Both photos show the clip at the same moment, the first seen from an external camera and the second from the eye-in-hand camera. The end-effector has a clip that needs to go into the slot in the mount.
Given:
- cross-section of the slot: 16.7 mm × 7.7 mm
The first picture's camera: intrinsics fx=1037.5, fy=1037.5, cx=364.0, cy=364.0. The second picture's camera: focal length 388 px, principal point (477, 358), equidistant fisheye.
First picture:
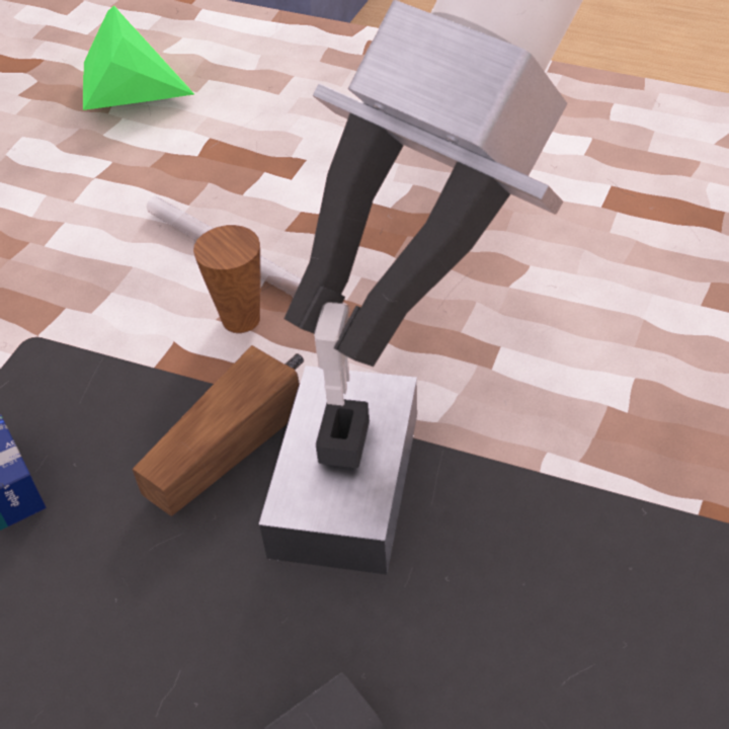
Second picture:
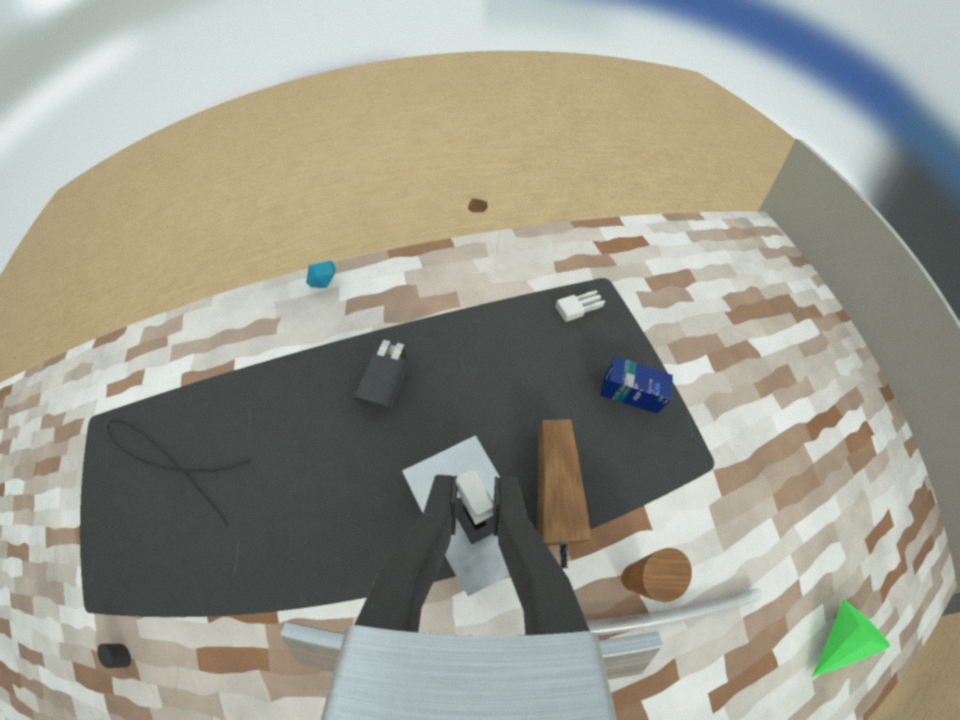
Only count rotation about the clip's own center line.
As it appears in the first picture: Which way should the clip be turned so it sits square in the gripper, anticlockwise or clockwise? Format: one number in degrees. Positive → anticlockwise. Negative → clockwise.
-30
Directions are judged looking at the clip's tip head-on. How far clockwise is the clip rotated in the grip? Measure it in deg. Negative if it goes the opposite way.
30
